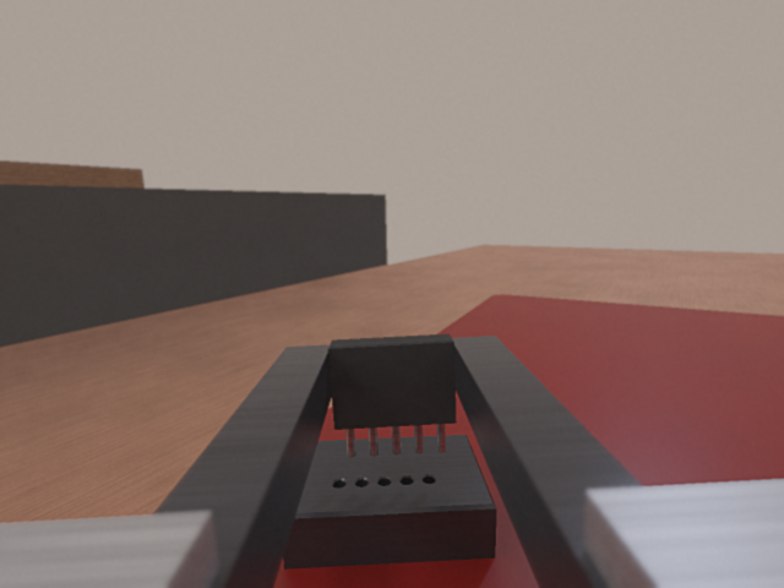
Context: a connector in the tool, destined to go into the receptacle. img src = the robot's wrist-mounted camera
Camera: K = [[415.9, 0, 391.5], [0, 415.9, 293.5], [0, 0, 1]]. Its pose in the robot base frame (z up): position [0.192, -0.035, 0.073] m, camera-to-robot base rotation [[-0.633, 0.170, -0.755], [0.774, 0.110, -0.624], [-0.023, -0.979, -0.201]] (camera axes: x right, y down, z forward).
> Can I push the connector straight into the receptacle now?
Not yet. Swing the connector's tail end 2.0° closer to the camera, pivoting on its lower end. Shift the connector 3.0 mm left and 0.9 mm closer to the camera. Then slide it straight in.
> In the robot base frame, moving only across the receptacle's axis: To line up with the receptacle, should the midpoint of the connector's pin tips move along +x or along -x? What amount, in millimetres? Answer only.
2.7 mm +x
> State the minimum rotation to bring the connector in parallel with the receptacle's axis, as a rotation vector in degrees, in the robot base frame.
[-2, 1, 0]
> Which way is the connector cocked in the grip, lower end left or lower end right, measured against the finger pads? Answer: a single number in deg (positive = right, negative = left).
0.0
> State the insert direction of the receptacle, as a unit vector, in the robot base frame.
[0.00, 0.00, -1.00]
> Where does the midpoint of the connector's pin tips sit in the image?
[396, 452]
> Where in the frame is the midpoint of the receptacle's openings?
[384, 481]
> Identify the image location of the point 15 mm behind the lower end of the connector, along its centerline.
[393, 389]
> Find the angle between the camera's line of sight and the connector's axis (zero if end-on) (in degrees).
59.5
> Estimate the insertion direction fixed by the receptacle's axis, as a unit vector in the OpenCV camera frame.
[0.02, 0.98, 0.20]
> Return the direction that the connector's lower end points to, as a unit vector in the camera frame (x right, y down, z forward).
[0.05, 0.98, 0.17]
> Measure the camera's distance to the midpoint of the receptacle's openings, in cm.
10.3 cm
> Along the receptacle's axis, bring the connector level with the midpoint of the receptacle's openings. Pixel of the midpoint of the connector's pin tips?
[397, 478]
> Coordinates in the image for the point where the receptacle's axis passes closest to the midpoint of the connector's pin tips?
[383, 455]
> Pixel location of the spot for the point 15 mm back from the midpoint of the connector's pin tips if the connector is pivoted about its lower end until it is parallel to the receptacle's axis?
[395, 390]
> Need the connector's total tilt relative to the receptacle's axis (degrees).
2.5
